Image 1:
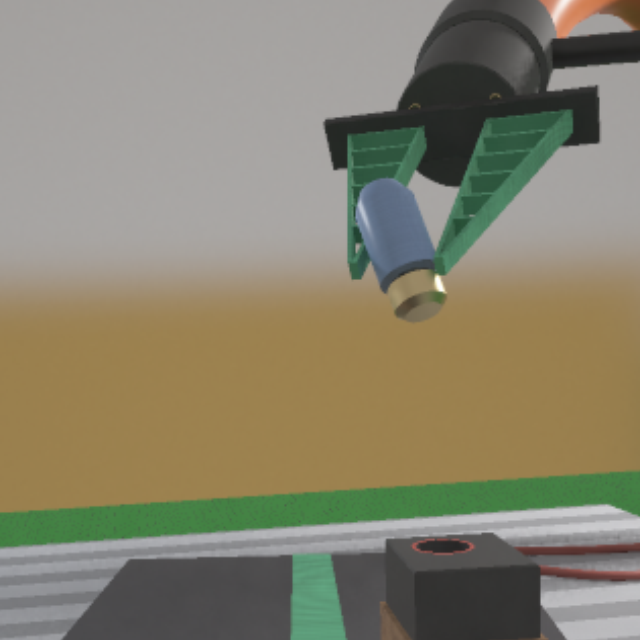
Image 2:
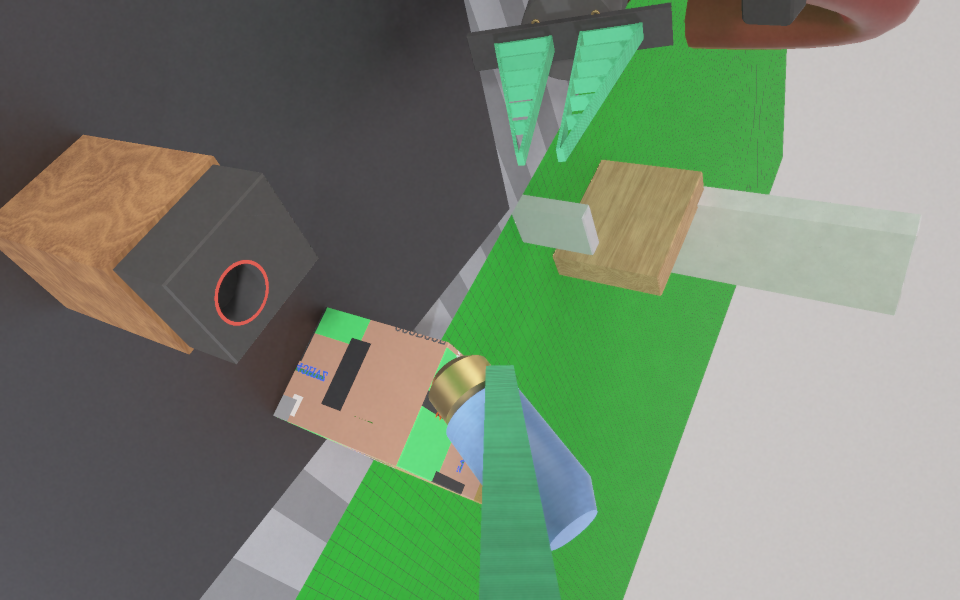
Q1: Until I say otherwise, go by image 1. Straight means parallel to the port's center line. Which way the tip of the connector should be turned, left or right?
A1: It should be turned to the left.
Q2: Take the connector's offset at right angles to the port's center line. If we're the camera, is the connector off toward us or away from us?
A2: away from us
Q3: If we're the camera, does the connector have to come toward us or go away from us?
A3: toward us
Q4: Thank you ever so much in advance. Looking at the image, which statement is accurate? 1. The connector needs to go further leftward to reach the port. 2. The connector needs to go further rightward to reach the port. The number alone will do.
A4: 2
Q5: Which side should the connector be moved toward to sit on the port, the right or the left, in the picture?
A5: right
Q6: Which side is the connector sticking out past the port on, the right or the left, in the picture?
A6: left
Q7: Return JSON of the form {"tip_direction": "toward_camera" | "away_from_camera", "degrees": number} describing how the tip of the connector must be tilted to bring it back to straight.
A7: {"tip_direction": "away_from_camera", "degrees": 26.0}
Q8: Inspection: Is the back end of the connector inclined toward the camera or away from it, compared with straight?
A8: The back end is inclined 26.0° away from the camera.
